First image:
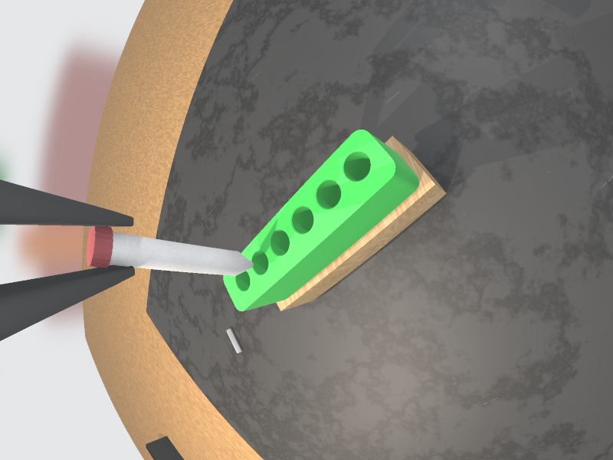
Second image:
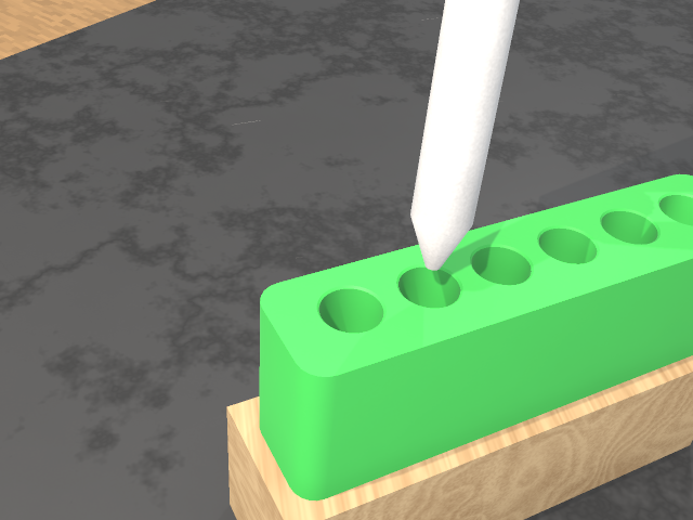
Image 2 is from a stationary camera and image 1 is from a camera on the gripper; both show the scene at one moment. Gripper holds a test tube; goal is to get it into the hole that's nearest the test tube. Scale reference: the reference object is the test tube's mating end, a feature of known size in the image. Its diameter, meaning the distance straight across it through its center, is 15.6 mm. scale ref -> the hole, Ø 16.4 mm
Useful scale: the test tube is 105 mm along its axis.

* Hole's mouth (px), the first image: (259, 262)
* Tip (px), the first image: (251, 264)
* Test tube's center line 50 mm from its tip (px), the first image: (186, 258)
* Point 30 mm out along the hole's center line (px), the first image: (224, 266)
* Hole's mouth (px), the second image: (429, 285)
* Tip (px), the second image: (432, 266)
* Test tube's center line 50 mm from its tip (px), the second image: (467, 76)
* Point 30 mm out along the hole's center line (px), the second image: (447, 191)
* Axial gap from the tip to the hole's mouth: 7 mm
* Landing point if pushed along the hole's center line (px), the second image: (428, 287)
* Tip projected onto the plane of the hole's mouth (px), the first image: (259, 264)
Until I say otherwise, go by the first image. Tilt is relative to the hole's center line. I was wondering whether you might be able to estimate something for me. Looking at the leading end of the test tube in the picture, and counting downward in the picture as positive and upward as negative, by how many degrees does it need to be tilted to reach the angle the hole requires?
-9°
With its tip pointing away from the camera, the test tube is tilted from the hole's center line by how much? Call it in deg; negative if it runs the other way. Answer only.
2
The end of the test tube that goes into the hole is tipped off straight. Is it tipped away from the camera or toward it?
away
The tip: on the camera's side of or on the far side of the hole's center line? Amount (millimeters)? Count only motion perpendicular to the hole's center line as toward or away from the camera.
0 mm
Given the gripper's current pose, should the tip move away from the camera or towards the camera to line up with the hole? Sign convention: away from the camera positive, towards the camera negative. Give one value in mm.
0
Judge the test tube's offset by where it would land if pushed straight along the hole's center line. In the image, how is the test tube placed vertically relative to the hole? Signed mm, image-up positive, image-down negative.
-1 mm
